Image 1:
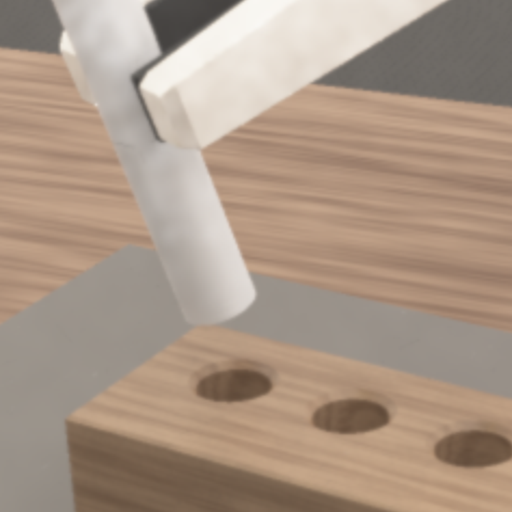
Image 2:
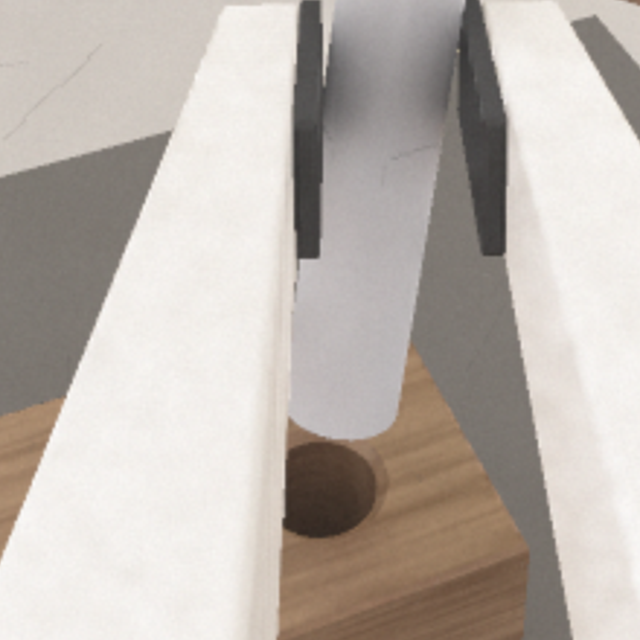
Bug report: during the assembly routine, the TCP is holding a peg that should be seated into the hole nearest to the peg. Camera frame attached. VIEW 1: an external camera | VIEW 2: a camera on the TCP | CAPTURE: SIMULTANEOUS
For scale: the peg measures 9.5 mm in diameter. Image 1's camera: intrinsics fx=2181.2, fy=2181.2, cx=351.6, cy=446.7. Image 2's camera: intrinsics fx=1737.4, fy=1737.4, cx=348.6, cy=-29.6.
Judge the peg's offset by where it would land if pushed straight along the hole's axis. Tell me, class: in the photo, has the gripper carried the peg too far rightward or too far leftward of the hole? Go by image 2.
It has carried it too far rightward.
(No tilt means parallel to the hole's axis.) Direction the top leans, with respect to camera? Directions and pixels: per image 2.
Away from the camera.
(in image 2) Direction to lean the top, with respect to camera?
Toward the camera.
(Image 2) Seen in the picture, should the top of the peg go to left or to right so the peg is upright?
left
